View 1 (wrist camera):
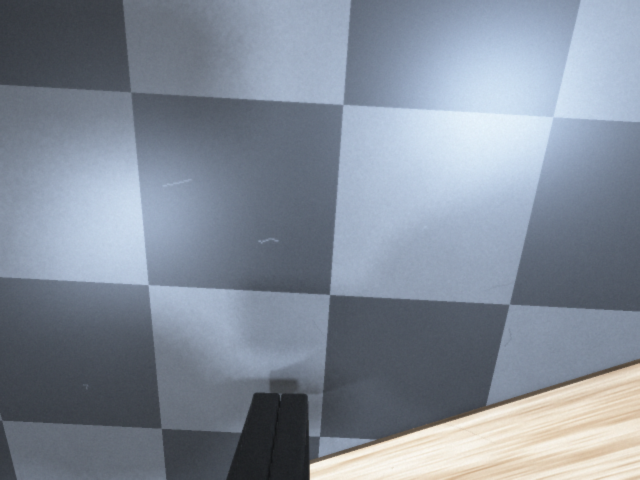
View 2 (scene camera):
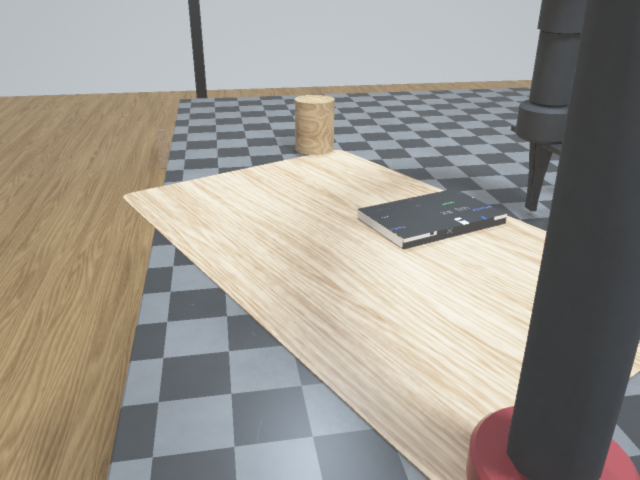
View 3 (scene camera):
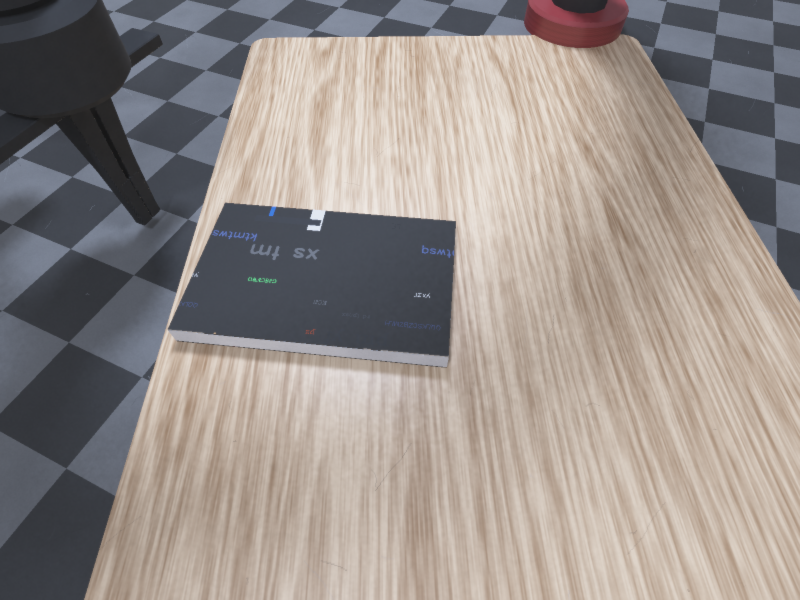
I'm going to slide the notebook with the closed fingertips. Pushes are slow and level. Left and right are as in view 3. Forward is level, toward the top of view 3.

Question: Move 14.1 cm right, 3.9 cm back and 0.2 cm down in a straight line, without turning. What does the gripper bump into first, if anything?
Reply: The notebook
